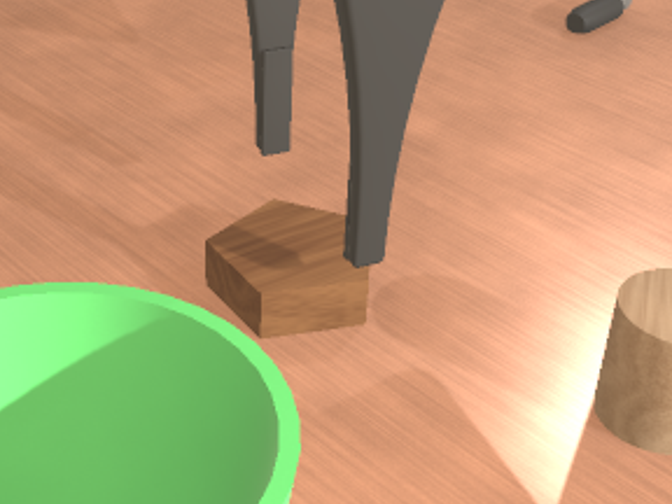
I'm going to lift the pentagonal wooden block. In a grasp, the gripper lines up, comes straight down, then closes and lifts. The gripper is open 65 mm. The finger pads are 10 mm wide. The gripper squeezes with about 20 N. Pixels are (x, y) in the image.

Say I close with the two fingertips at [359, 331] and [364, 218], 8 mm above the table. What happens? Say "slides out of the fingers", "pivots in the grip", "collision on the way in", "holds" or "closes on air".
holds
